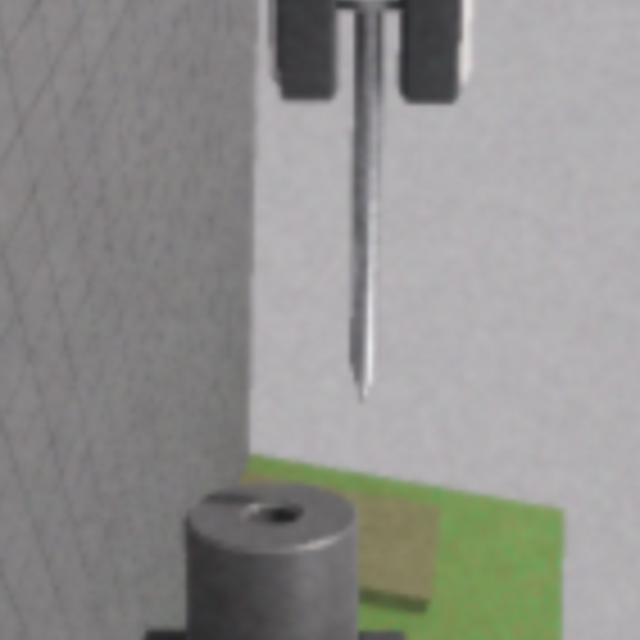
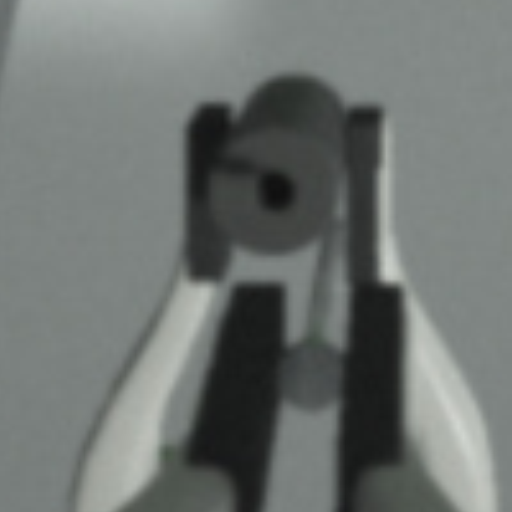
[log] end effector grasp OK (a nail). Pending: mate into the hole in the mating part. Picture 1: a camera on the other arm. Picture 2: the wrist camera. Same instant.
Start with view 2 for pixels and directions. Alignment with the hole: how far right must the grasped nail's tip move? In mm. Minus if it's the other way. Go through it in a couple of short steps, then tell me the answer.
Tip at x=337, y=217, hole at x=272, y=192
Gap along the axis ≈ 10.8 mm
Pushed straight in, it lands at x=342, y=186
Its miss has a component of 65.9 px right
Scale that way ≈ 7.86 px/mm
Offset = 65.9 / 7.86 = 8.4 mm
Answer: -8.4

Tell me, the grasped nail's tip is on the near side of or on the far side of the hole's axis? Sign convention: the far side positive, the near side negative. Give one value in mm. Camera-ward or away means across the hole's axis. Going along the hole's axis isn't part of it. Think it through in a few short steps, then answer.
View 2: tip at x=337, y=217, hole at x=272, y=192
View 1: tip at x=363, y=404, hole at x=272, y=512
Let g be the gap along the axis, d the offset away from view 2's camera, and s the offset to the right in view 2
s ≈ 8.4 mm
In view 2 it looks 0.5 mm out along the axis: 0.34 g + 0.94 d - 0.07 s = 0.5
In view 1 it looks 10.1 mm out along the axis: 0.92 g - 0.36 d - 0.11 s = 10.1
Solving: g = 10.9 mm, d = -2.8 mm
Answer: -2.8

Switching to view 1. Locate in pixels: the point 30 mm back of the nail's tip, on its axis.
x=368, y=89

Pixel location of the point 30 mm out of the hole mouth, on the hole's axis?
x=272, y=206

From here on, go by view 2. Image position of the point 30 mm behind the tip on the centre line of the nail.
x=318, y=335

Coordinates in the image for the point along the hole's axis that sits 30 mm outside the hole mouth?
x=239, y=293

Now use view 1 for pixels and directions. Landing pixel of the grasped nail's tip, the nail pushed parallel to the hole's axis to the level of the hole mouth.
x=362, y=510
